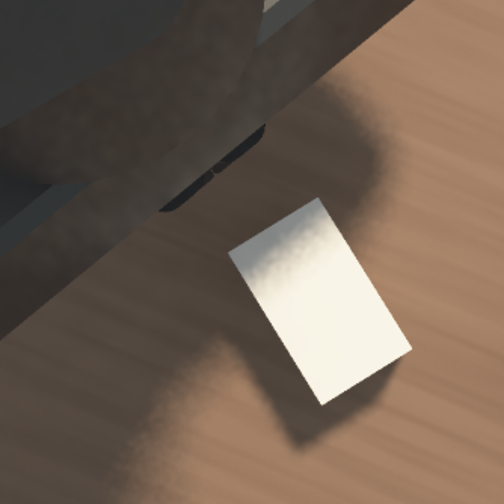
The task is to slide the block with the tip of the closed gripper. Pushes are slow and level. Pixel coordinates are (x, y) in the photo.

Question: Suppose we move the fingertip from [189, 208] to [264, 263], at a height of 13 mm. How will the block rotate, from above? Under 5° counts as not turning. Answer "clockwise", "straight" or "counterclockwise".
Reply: straight

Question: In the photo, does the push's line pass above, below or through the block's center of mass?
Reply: Through it

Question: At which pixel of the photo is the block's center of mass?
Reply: [322, 304]

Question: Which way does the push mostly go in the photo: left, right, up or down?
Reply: right
